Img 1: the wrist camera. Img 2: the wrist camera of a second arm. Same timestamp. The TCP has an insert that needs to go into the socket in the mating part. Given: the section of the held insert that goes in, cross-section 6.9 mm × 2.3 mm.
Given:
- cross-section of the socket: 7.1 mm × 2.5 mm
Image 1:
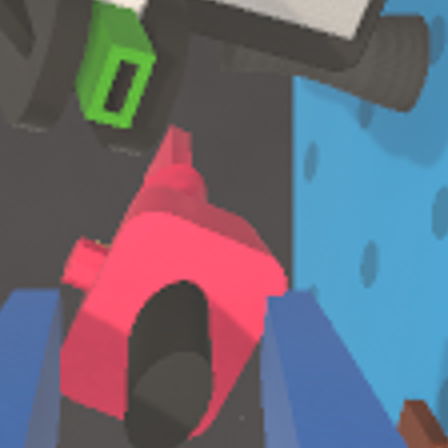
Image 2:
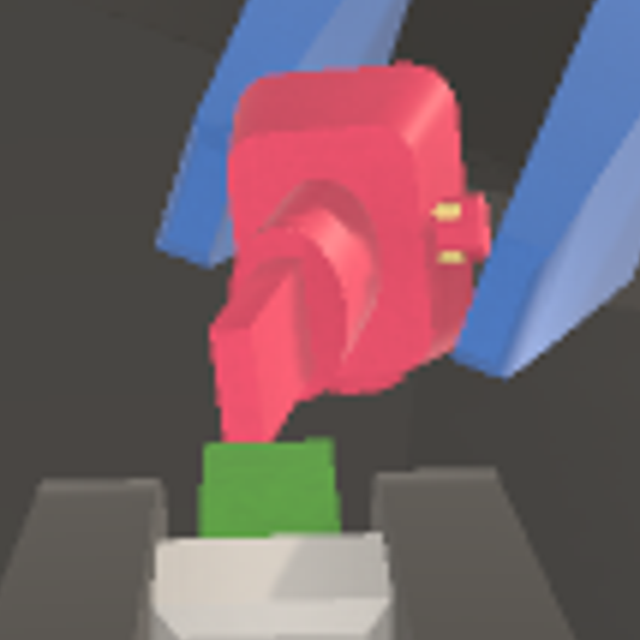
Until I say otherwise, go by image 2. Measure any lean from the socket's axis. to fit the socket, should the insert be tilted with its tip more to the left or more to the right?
right
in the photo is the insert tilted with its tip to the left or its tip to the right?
left
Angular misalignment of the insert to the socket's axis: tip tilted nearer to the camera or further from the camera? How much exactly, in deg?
further, 1°
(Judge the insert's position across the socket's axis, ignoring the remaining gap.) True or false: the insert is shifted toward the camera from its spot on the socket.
True
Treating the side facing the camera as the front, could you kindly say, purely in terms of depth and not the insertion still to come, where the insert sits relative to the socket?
In front of it
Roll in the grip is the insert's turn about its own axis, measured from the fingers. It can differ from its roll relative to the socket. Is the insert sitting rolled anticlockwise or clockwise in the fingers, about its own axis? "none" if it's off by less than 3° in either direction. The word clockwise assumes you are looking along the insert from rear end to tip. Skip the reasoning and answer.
clockwise
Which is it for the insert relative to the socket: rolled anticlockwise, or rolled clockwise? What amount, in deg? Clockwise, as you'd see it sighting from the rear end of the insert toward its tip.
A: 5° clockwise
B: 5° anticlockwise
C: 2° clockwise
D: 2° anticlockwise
A
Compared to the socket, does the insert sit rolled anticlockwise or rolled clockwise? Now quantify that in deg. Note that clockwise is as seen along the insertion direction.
clockwise, 5°
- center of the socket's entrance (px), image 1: [120, 87]
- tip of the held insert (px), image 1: [167, 154]
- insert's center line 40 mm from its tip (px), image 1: [168, 339]
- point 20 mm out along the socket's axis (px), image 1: [150, 162]
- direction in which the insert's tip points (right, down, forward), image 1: [-0.02, -0.37, 0.93]
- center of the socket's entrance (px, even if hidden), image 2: [270, 549]
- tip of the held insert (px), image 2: [237, 390]
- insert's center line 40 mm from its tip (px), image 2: [360, 210]
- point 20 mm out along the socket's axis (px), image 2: [266, 417]
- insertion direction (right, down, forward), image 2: [0.04, 0.36, -0.93]
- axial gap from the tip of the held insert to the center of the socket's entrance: 0.0201 m
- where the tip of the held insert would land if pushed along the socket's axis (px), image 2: [237, 518]
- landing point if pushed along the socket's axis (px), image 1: [135, 79]
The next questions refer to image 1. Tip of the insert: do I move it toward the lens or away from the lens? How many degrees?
Toward the lens, 8°
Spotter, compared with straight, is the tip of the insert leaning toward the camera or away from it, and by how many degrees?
Away from the camera, 8°
